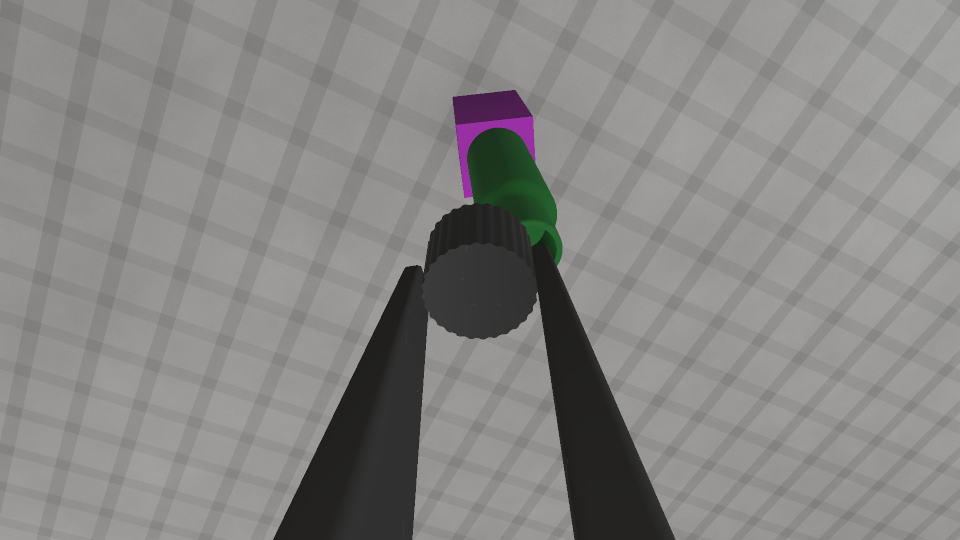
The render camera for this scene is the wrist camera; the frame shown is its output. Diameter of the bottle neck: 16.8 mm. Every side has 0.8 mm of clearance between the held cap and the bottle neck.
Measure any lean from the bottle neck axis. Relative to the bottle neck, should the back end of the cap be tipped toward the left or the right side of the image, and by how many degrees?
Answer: Toward the right side, 5 degrees

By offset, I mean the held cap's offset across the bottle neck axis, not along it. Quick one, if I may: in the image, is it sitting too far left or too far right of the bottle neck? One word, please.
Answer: left

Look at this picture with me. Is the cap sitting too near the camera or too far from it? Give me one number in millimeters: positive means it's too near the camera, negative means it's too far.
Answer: +5.2 mm

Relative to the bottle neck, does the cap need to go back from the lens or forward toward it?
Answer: Back from the lens, 5.2 mm.

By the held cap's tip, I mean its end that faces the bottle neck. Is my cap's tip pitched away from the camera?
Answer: No.

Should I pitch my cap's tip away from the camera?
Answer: Yes.
